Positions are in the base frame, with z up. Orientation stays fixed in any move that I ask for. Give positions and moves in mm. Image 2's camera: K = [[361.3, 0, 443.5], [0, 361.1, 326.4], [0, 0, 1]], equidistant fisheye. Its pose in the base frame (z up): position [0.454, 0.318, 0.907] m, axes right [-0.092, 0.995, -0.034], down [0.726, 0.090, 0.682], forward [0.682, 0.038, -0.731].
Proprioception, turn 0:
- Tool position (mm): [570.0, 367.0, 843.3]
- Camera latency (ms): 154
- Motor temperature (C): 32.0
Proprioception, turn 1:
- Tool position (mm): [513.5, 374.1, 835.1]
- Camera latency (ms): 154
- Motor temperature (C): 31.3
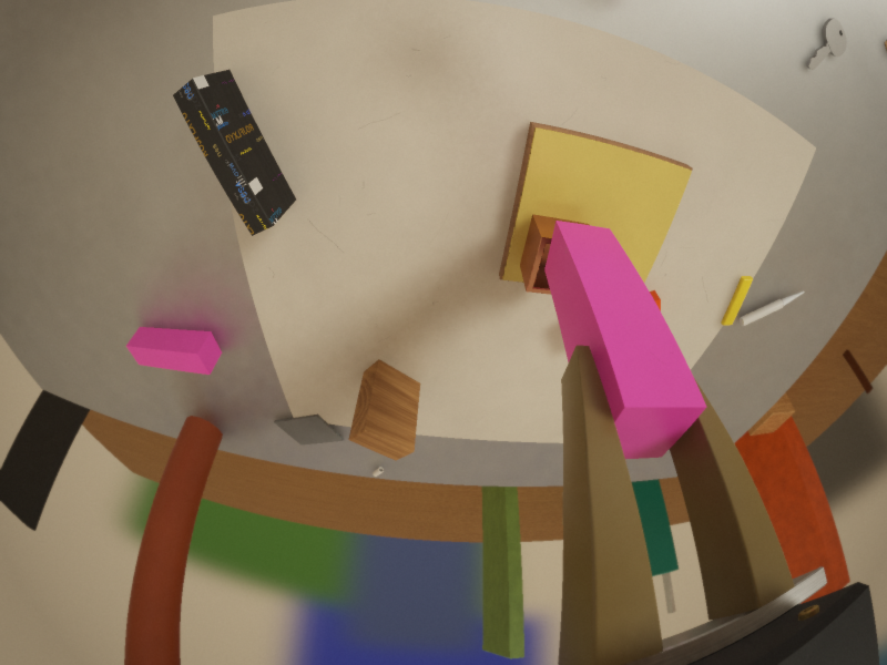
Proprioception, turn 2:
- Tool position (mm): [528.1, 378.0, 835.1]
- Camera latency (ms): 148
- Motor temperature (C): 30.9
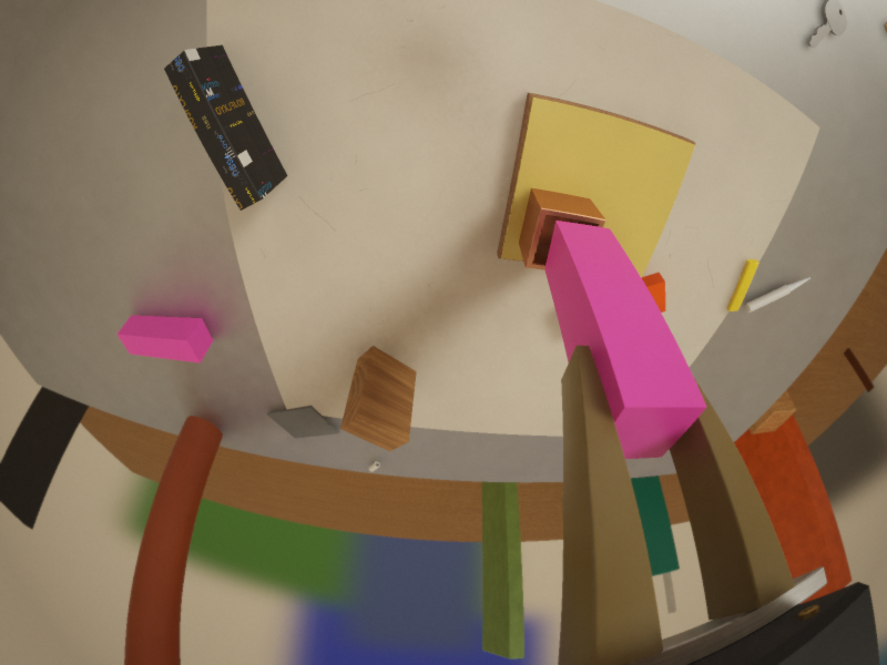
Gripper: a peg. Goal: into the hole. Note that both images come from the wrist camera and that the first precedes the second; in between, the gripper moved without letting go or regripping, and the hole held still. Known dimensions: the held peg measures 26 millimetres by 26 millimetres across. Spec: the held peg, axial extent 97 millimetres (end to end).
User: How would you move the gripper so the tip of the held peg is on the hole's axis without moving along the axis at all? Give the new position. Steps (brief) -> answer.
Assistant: Now at [528.1, 378.0, 835.1]
Move by [2.3, -3.2, 0.0]
x: 528.1 + 2.3 = 530.4
y: 378.0 - 3.2 = 374.8
z: 835.1 + 0.0 = 835.1
Answer: [530.4, 374.8, 835.1]

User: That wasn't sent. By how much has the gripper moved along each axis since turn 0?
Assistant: [-41.9, 11.0, -8.2]

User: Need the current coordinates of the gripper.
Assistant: [528.1, 378.0, 835.1]

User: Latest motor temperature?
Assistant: 30.9 C
